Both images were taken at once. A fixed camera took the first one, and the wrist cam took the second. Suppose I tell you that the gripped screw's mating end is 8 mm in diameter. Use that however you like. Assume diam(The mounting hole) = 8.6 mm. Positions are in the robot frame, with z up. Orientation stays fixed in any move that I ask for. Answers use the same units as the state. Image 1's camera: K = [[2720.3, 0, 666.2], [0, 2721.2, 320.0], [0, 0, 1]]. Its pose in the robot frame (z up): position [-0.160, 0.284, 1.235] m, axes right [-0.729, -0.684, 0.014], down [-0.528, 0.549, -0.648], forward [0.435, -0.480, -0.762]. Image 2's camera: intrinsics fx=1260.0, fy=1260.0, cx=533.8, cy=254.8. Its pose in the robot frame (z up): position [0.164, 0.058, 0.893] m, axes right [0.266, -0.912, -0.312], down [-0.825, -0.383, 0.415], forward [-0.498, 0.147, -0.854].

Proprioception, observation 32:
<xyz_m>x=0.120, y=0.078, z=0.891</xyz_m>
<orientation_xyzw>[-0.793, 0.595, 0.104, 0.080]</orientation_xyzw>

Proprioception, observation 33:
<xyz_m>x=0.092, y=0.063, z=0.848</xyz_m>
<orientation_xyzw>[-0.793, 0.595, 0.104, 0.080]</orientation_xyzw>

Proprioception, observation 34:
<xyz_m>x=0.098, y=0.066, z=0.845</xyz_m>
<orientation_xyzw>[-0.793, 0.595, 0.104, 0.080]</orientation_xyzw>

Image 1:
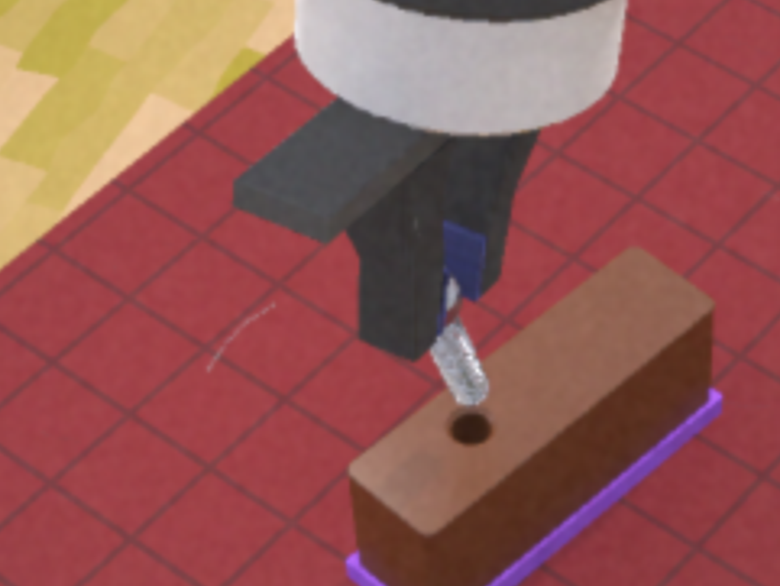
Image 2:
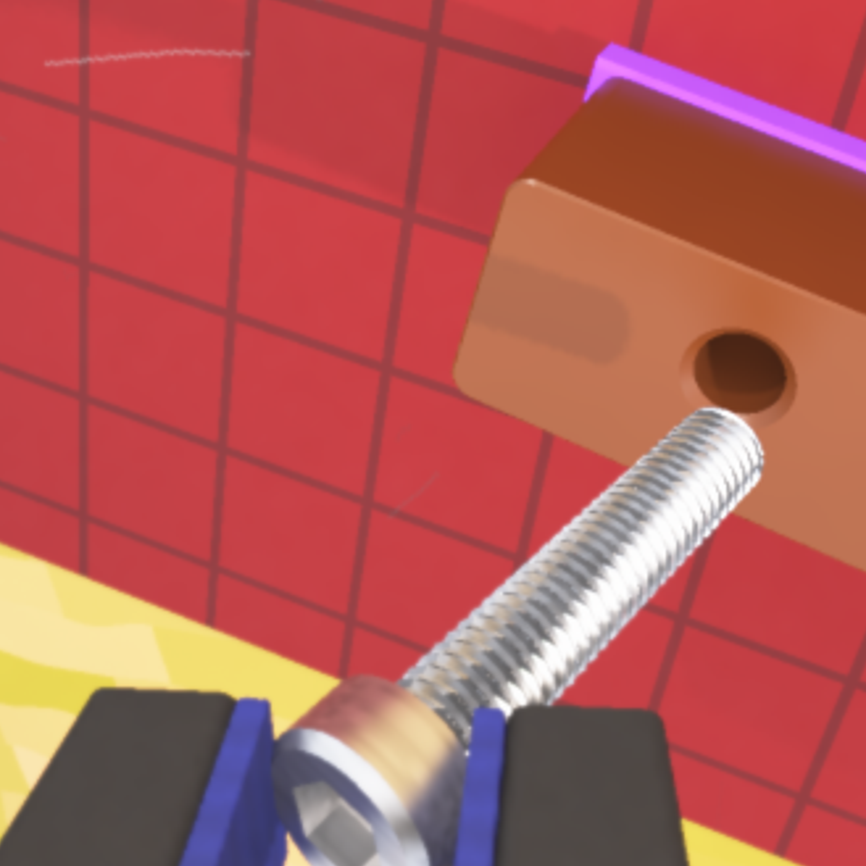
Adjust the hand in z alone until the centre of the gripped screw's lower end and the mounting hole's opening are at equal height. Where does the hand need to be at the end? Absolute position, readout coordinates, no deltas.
x=0.098, y=0.066, z=0.834
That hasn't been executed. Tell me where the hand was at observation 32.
x=0.120, y=0.078, z=0.891
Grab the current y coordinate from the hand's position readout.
0.066 m
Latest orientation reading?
[-0.793, 0.595, 0.104, 0.080]
